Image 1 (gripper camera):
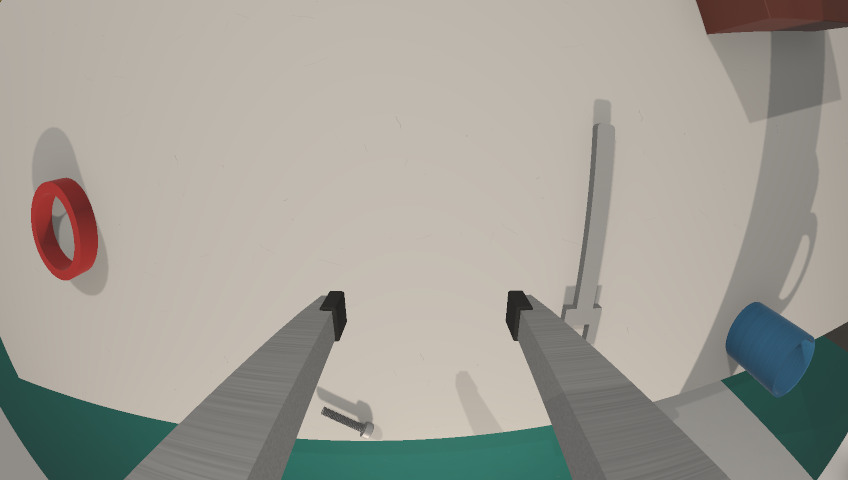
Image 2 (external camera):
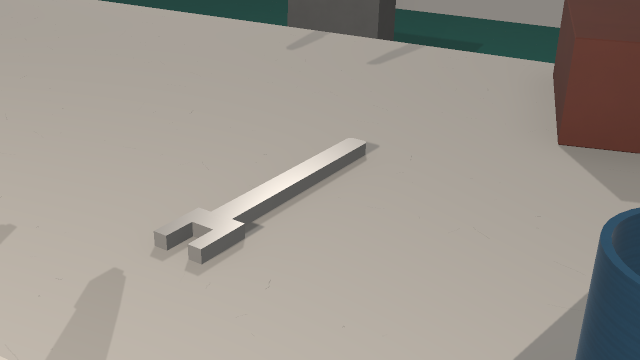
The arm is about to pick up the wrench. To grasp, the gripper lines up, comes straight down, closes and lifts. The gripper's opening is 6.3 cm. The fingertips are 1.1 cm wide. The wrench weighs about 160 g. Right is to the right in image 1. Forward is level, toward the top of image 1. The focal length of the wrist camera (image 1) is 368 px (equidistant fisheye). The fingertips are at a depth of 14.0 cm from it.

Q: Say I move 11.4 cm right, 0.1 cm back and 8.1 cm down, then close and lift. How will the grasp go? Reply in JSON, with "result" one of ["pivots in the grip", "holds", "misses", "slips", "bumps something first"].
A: {"result": "misses"}

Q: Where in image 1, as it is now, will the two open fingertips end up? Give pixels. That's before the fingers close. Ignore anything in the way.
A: (558, 249) and (641, 247)

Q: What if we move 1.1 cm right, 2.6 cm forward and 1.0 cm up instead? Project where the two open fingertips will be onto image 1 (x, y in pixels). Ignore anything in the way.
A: (366, 251) and (549, 250)

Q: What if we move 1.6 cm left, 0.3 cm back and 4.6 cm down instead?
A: (334, 271) and (457, 271)

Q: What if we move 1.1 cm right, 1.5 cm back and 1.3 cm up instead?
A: (371, 358) and (537, 355)

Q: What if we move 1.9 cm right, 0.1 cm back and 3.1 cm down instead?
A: (400, 279) and (532, 278)

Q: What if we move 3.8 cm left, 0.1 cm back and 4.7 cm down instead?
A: (295, 266) and (414, 266)

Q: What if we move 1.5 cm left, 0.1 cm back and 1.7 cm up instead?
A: (297, 328) and (473, 331)

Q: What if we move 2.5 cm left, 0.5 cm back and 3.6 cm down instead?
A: (313, 283) and (440, 283)

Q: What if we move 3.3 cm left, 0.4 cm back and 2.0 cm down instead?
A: (285, 293) and (422, 296)
